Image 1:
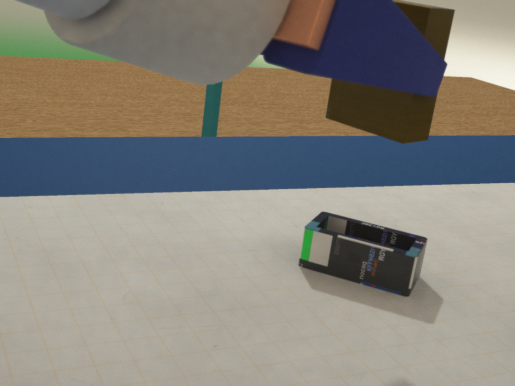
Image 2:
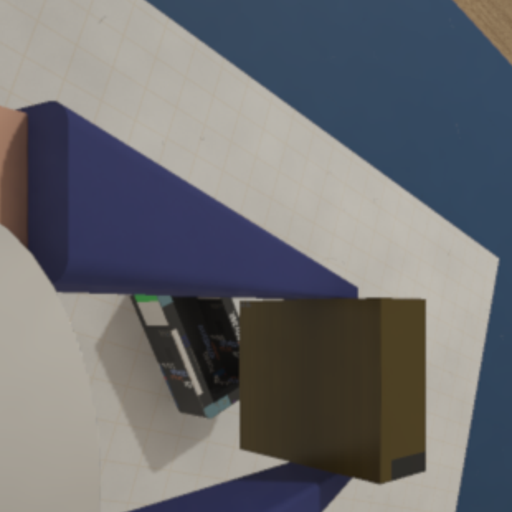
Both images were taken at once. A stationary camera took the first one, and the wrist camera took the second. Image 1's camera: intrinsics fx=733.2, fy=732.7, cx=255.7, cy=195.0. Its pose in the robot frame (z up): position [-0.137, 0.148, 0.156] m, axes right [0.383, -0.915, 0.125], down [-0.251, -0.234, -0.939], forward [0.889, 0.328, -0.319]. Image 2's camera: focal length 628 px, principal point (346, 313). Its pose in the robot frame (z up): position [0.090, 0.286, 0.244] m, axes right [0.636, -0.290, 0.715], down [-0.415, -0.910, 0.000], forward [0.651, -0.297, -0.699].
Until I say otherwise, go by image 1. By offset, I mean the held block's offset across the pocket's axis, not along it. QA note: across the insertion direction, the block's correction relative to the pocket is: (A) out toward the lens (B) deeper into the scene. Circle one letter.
B

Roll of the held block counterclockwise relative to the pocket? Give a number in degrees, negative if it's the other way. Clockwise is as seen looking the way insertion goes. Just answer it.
-24.5

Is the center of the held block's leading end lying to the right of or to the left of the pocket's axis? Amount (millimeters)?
left, 5.1 mm
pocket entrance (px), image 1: (366, 232)
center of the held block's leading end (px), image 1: (375, 129)
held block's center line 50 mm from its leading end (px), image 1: (395, 20)
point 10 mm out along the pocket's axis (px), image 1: (369, 214)
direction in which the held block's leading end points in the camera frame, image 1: [-0.13, 0.94, 0.32]
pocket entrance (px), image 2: (213, 339)
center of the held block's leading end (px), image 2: (263, 372)
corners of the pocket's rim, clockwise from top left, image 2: (169, 294), (212, 274), (252, 378), (214, 403)
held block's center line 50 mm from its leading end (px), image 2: (380, 385)
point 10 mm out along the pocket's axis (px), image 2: (227, 339)
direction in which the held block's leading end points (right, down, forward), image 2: [-0.72, 0.00, 0.70]
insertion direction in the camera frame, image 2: [-0.72, 0.00, 0.70]
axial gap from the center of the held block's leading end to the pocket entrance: 59.3 mm
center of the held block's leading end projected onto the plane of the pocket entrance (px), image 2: (167, 362)
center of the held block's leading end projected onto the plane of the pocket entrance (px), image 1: (353, 245)

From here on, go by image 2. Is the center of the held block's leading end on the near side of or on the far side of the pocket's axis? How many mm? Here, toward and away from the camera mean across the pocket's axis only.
near side, 19.6 mm

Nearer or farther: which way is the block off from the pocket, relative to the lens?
Nearer
